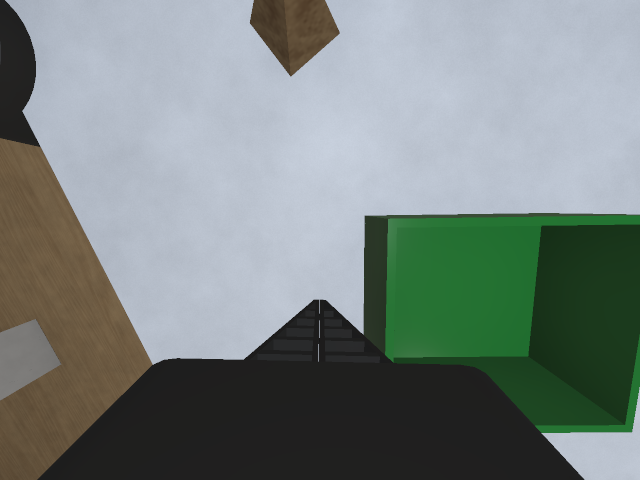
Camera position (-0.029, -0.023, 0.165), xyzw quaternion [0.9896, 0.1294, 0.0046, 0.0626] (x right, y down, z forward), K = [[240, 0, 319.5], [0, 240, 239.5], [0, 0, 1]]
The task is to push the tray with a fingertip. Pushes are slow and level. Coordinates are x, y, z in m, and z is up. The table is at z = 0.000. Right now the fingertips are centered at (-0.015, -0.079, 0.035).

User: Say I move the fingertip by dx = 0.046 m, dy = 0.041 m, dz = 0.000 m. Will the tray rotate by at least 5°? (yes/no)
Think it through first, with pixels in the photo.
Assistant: The push goes from (319, 313) to (419, 264).
In the photo, it goes mostly right.
The center of mass is at (469, 301). Projected to the push's height, it's at (483, 310).
The push's line passes above the center of mass.
Pushing right, above the center of mass, turns it clockwise.
Answer: yes
